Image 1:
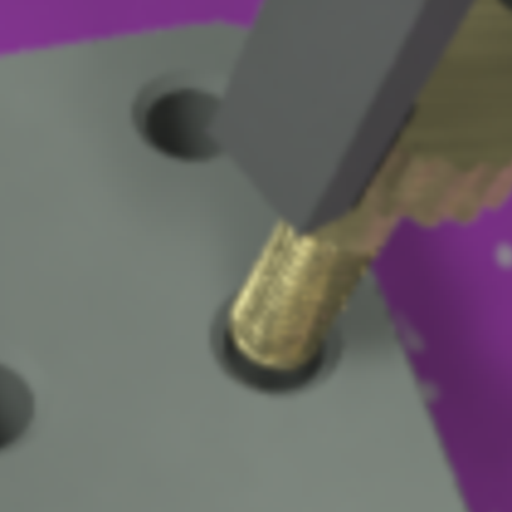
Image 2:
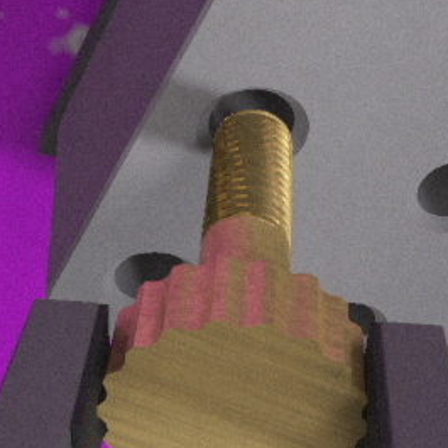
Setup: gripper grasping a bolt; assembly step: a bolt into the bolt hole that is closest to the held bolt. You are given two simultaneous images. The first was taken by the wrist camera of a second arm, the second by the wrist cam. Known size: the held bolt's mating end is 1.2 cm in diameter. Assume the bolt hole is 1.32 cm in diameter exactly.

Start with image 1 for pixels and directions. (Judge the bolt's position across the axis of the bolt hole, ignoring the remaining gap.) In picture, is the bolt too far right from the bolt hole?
No
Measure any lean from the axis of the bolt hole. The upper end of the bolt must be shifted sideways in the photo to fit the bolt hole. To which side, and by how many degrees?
Left, 11°
